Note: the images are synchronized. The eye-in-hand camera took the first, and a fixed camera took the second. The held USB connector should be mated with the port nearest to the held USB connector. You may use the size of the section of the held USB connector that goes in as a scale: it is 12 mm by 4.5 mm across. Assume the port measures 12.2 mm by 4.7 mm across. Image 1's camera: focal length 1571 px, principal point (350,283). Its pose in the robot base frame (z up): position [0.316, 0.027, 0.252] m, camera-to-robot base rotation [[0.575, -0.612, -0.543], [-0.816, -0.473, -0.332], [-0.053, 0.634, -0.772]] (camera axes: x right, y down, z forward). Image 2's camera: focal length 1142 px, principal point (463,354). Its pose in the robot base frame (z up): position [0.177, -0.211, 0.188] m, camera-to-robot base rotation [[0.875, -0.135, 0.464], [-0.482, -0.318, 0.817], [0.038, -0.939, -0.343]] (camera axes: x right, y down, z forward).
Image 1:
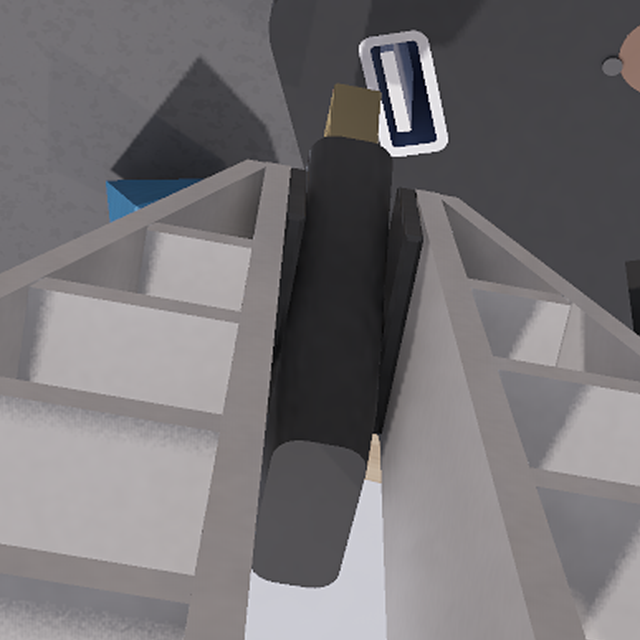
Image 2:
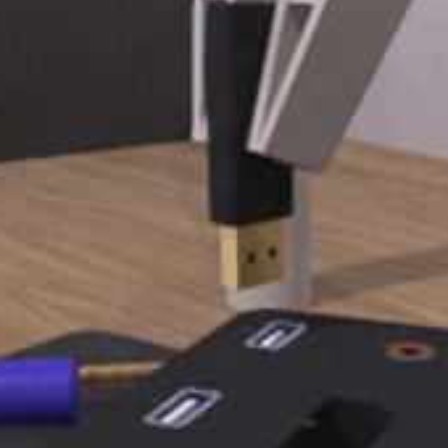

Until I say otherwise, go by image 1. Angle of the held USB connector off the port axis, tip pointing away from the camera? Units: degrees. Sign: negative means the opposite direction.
1.0
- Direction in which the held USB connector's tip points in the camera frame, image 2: [-0.04, 0.94, 0.33]
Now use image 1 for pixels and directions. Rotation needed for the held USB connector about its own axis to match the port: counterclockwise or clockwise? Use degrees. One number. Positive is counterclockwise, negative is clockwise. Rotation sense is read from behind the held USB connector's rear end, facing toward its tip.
22.0
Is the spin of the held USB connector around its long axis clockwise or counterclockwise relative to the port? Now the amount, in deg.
22.0 degrees clockwise
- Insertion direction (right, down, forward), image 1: [0.05, -0.63, 0.77]
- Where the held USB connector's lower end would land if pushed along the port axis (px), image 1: (352,87)
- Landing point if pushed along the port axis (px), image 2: (255,329)
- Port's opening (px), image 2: (276,335)
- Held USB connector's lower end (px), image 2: (254,282)
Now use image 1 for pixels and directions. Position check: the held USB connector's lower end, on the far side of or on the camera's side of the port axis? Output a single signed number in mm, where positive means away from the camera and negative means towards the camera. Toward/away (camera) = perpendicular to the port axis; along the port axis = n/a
0
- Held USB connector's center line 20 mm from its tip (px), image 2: (251,175)
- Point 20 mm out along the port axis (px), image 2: (274,229)
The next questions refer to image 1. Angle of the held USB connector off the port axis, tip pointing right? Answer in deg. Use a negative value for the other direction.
0.3
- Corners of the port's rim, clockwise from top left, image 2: (250,344), (277,323), (300,326), (275,347)
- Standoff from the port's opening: 9 mm
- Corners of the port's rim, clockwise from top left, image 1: (369,47), (416,39), (437,141), (392,148)
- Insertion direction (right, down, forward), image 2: [-0.04, 0.94, 0.34]
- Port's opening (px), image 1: (404,95)
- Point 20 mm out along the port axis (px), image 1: (398,214)
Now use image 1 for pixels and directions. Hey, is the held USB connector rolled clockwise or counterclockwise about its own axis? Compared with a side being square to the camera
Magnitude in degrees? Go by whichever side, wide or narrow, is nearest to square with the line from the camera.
5.1 degrees clockwise
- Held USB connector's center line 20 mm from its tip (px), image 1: (333,265)
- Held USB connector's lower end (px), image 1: (347,138)
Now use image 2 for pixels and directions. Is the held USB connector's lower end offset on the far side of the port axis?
Yes
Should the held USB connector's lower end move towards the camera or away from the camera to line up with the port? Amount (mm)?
4 mm towards
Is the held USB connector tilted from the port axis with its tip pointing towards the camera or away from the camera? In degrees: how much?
1.0 degrees towards
